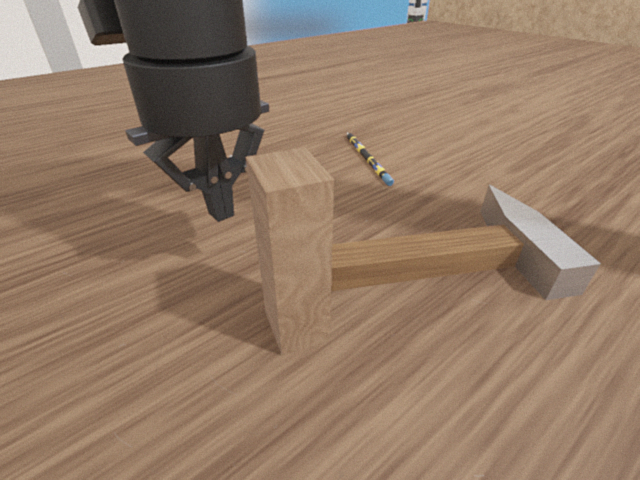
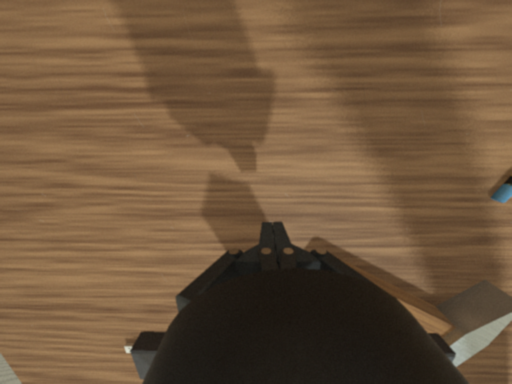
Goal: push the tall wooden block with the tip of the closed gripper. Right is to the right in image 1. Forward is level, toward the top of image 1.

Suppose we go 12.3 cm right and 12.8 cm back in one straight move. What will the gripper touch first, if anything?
The tall wooden block
